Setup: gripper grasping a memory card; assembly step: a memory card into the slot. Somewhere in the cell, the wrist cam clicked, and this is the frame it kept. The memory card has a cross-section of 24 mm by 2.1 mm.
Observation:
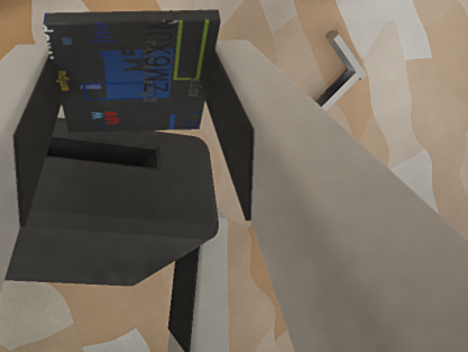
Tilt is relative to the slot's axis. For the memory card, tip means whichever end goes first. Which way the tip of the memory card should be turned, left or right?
It should be turned to the left.
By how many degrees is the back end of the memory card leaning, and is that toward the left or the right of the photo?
20°, toward the left.
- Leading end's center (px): (133, 125)
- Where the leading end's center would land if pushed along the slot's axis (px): (112, 154)
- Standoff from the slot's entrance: 14 mm
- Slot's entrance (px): (98, 150)
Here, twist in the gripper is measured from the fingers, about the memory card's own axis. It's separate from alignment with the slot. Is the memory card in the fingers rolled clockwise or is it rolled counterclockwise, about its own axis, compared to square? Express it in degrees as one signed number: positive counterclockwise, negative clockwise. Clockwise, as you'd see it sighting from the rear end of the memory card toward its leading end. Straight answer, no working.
0
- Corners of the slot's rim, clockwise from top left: (36, 133), (157, 148), (158, 167), (34, 153)
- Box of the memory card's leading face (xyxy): [68, 119, 199, 132]
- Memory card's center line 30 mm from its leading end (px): (132, 25)
